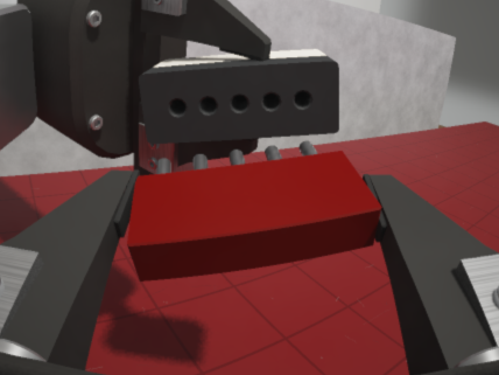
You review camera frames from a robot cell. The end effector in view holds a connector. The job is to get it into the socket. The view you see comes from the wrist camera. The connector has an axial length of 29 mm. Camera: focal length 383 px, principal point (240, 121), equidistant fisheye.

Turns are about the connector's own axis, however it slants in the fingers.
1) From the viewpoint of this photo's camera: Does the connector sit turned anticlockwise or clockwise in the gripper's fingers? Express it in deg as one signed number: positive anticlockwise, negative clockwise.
3
